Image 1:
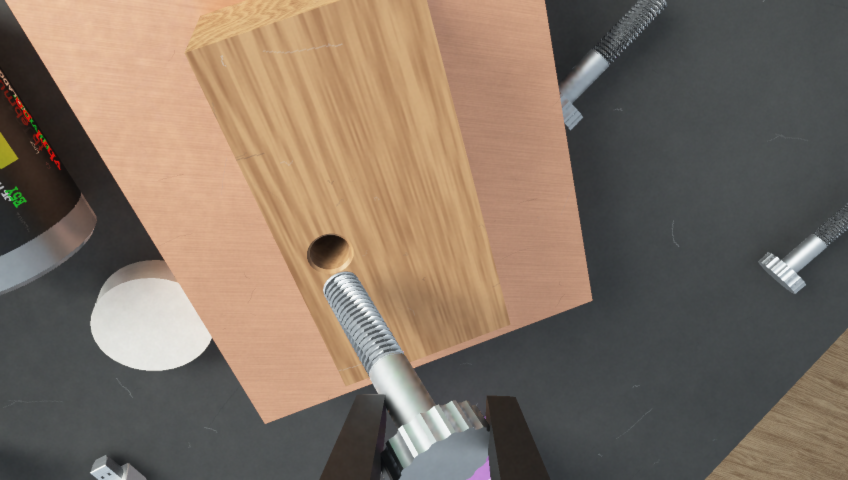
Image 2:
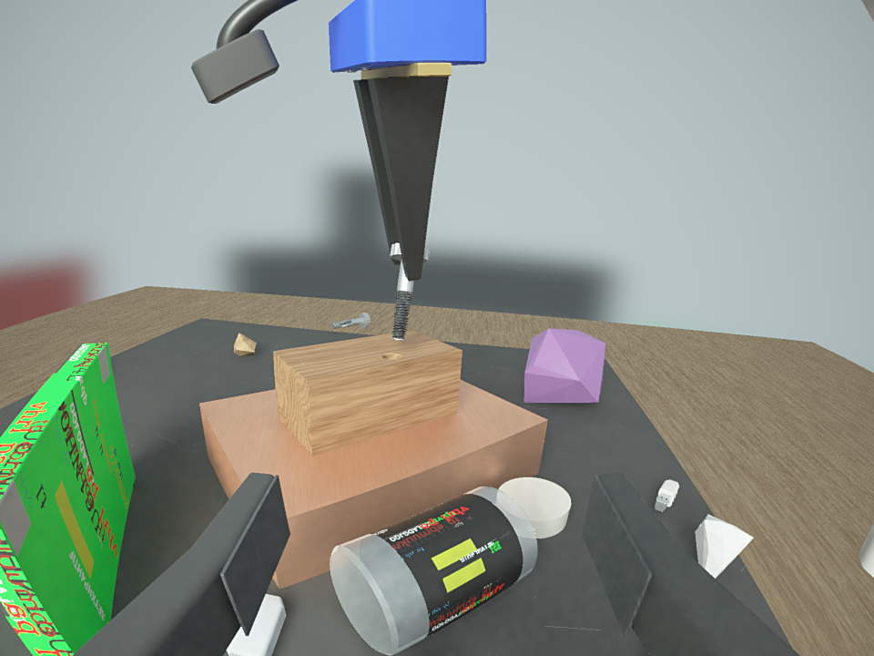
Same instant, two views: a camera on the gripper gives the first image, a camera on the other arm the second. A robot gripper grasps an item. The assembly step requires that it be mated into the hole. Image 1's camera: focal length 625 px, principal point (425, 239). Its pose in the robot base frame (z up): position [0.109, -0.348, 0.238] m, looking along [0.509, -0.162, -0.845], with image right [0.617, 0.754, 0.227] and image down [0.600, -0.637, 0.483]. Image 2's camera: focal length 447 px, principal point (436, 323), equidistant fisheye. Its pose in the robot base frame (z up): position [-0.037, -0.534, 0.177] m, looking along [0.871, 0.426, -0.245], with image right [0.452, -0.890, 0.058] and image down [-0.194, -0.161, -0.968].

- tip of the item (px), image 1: (340, 284)
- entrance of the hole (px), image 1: (330, 254)
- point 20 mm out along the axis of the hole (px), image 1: (338, 295)
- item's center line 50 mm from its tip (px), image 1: (428, 437)
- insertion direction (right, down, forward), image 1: [-0.23, -0.48, 0.85]
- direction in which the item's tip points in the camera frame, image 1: [-0.46, -0.60, 0.66]
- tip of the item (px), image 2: (398, 340)
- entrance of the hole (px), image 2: (392, 356)
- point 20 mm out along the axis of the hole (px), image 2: (393, 324)
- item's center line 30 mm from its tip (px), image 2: (404, 291)
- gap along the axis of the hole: 0.0098 m
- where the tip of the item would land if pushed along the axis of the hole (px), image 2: (397, 355)
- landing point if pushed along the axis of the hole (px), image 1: (336, 265)
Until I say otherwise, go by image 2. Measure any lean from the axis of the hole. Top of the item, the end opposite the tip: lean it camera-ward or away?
Camera-ward
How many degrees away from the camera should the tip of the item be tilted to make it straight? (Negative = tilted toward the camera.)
18°
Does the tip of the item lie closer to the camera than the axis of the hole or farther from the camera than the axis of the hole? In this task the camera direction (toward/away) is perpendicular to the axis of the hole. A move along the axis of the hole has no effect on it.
farther
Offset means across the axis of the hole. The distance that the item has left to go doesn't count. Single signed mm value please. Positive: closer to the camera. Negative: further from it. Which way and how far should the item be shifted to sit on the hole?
2.5
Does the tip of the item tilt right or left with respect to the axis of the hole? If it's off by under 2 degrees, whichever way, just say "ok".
left
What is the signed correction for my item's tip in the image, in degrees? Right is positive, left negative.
6°
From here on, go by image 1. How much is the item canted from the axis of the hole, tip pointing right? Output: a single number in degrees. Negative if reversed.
-14
